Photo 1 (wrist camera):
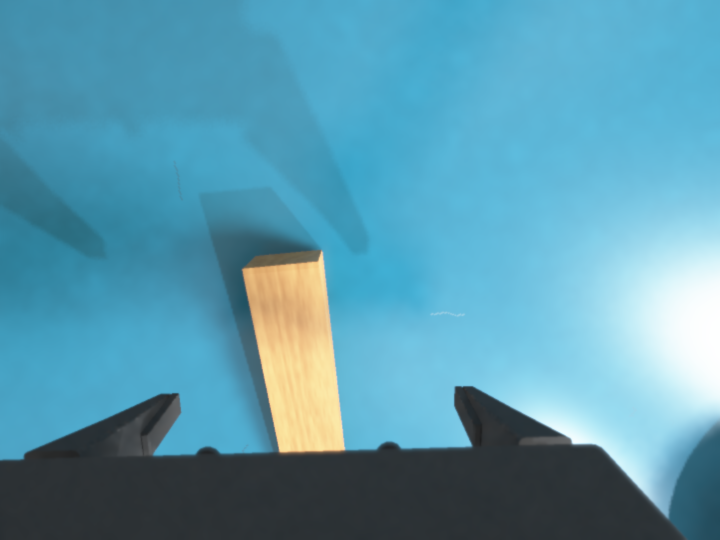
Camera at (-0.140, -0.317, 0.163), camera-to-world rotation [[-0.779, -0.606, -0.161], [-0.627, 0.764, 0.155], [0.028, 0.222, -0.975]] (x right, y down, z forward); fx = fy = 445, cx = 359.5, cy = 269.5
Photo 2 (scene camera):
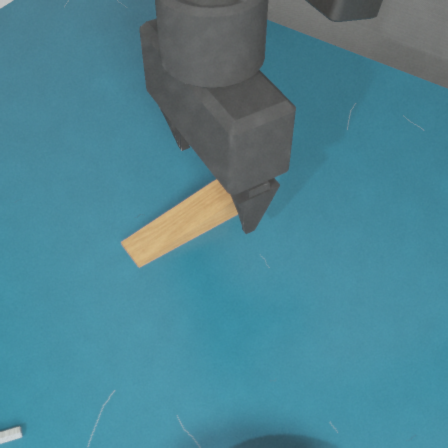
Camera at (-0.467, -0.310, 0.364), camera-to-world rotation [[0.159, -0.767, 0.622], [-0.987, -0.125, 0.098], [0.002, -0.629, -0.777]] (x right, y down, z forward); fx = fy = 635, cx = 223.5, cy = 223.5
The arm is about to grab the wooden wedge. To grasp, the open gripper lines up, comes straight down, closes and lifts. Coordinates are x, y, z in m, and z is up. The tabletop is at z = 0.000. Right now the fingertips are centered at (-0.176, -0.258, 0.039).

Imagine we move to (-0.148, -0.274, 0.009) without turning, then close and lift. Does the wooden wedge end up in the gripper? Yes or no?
Yes
